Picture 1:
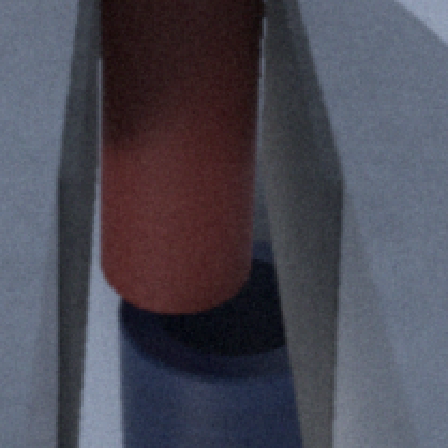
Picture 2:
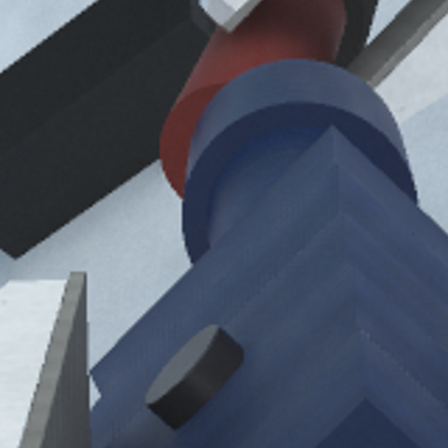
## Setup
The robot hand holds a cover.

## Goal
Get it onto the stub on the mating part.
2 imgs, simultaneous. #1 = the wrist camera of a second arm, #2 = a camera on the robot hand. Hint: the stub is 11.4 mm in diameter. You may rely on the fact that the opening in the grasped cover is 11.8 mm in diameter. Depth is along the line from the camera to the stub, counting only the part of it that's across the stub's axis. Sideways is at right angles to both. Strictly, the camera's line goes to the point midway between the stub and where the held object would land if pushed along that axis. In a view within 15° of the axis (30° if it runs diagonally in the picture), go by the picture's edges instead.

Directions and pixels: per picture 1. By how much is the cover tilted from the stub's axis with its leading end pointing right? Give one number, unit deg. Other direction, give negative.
-2.5

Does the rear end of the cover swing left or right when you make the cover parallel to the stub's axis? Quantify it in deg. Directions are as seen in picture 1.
Left, 2.5°

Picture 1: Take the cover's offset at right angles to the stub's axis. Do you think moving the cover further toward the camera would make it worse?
Yes

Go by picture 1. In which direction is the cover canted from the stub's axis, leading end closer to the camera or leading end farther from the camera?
Farther

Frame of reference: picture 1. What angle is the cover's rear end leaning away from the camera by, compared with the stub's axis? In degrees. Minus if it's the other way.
-7.5
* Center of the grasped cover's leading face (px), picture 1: (233, 304)
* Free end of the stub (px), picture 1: (175, 258)
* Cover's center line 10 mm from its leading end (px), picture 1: (234, 416)
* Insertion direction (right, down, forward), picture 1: [0.03, -0.89, -0.46]
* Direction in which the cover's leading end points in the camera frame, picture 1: [-0.01, -0.94, -0.34]
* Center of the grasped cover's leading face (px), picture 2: (296, 164)
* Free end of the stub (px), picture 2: (229, 151)
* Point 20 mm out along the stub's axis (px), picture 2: (193, 236)
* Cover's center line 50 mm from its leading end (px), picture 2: (312, 377)
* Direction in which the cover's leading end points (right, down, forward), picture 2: [-0.02, -0.22, 0.98]
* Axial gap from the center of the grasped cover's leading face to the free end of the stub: 1 mm
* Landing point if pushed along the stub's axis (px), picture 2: (298, 159)
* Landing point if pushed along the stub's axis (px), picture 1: (234, 291)
